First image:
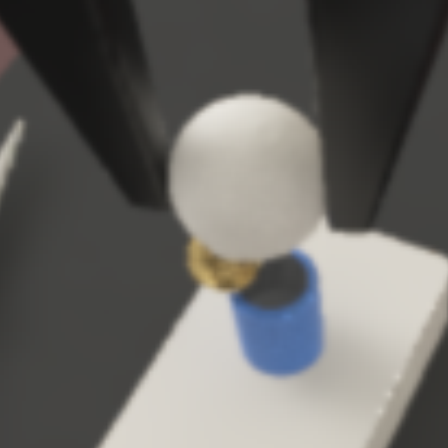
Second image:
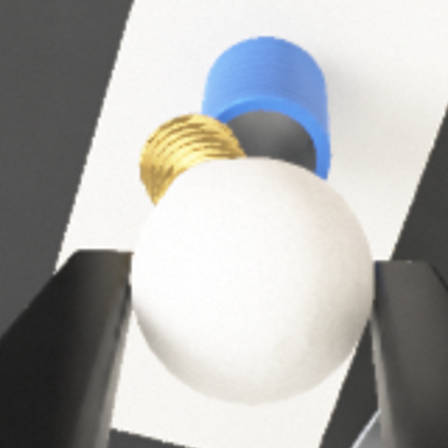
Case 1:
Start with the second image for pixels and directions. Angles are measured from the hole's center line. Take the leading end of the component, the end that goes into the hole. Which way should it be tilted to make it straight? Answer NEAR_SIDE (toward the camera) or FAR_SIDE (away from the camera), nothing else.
FAR_SIDE
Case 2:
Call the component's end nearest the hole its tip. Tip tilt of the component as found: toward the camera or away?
As found, the tip is tilted 2° toward the camera.
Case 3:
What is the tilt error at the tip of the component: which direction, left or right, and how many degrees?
Left, 18°
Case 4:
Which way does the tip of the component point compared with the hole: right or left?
Left
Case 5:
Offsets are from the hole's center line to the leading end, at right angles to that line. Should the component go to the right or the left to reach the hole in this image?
The right
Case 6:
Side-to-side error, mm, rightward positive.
-10.3 mm
